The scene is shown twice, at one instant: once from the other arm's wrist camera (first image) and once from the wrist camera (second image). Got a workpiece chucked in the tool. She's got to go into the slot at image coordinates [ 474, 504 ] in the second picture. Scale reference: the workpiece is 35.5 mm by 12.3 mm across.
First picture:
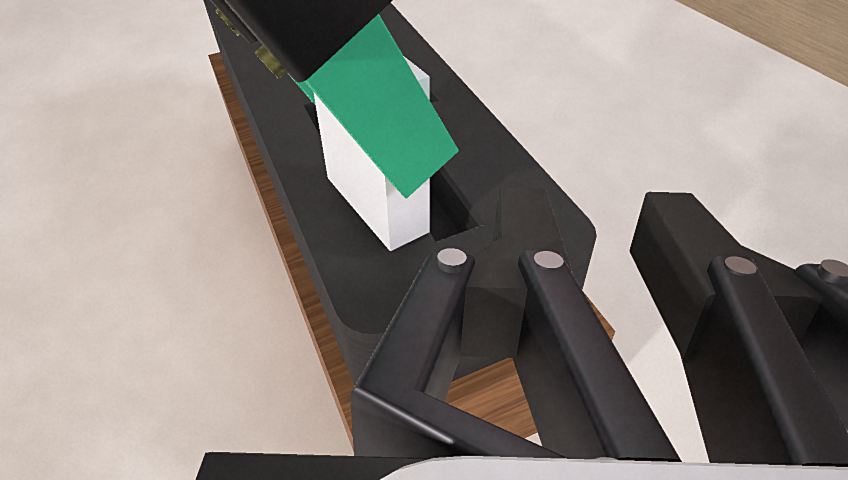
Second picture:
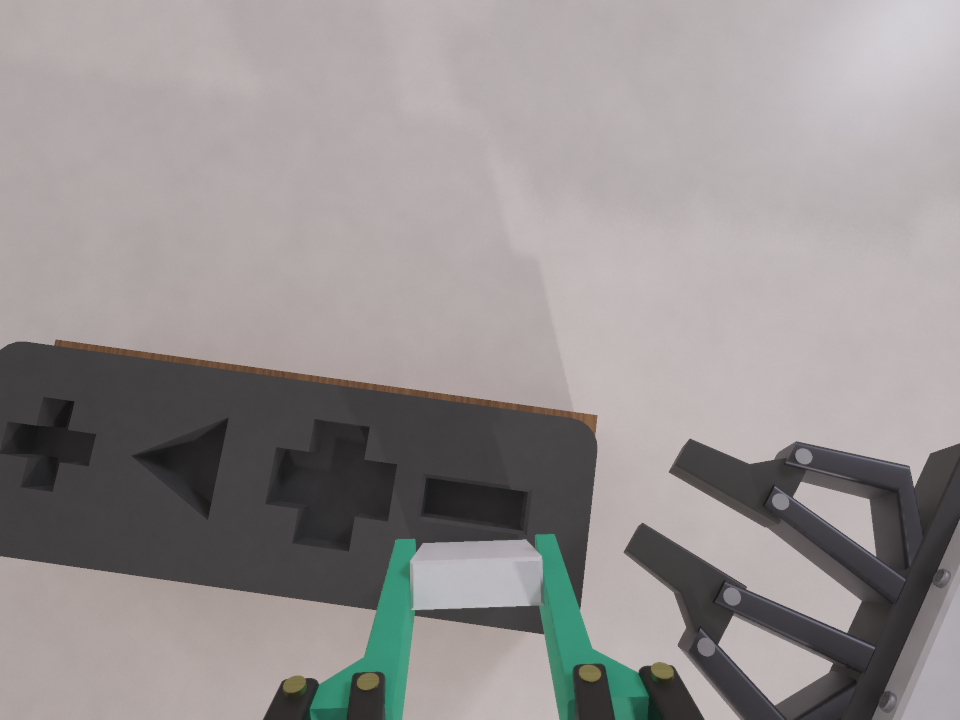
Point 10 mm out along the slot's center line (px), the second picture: (474, 506)
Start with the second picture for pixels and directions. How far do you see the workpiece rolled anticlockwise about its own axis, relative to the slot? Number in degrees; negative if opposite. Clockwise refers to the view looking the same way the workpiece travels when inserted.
10
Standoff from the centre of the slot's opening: 4 mm
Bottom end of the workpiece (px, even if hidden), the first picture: (376, 206)
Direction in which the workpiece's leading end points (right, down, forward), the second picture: [-0.02, 0.19, 0.98]
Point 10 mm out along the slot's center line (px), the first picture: (429, 164)
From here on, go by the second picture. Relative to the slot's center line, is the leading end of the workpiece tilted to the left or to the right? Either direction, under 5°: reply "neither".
neither
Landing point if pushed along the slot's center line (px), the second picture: (475, 557)
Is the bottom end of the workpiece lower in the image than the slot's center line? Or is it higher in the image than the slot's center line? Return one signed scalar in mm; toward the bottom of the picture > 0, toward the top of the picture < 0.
18
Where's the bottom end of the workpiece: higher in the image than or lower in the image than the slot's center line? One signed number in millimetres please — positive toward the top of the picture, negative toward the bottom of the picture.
-18
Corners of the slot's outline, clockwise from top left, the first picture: (386, 161), (426, 149), (479, 222), (435, 238)
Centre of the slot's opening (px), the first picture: (430, 190)
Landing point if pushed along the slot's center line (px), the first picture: (377, 215)
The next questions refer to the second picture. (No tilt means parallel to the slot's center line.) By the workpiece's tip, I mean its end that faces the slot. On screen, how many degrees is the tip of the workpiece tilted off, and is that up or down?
2°, down
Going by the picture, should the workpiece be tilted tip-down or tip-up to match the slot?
tip-up
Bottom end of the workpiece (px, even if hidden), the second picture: (475, 559)
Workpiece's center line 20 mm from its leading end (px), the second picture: (475, 568)
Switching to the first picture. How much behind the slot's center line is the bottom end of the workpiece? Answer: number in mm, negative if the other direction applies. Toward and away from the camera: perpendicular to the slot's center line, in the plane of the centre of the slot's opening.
-9
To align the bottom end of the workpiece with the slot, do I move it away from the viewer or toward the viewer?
Away
